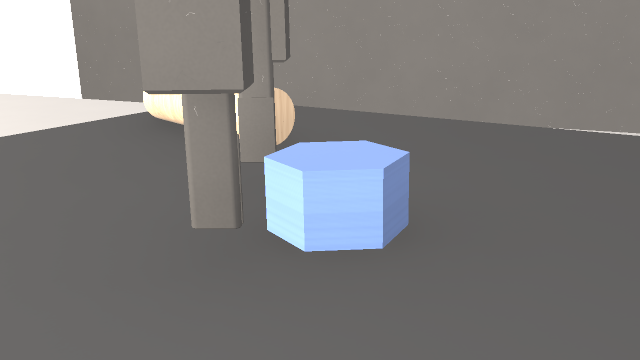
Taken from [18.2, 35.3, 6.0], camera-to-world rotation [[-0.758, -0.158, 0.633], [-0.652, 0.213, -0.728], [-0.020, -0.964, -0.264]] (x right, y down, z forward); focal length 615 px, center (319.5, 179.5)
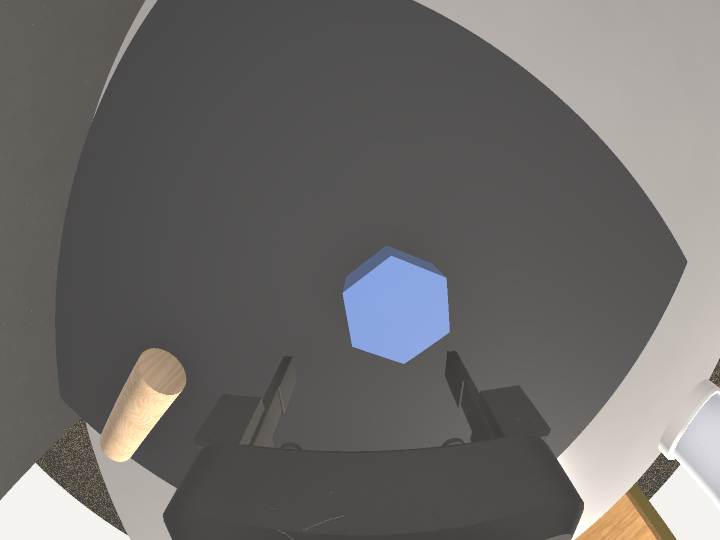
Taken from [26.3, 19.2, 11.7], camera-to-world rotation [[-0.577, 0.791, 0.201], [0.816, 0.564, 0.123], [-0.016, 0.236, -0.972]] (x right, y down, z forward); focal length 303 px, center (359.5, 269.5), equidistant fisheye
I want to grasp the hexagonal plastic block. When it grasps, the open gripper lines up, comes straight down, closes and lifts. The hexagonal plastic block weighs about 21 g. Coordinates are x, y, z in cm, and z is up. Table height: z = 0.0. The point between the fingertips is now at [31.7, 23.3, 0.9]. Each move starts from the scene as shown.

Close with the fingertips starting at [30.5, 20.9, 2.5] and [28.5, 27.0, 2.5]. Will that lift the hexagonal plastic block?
No

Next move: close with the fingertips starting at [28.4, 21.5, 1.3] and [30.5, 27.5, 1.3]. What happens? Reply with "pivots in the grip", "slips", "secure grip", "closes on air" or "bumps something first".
bumps something first

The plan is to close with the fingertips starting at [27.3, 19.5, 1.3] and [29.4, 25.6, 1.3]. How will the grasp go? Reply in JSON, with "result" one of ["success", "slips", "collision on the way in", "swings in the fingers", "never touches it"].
{"result": "success"}

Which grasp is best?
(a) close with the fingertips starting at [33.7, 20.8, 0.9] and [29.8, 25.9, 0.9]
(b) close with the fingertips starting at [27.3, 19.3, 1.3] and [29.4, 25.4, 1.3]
(b)
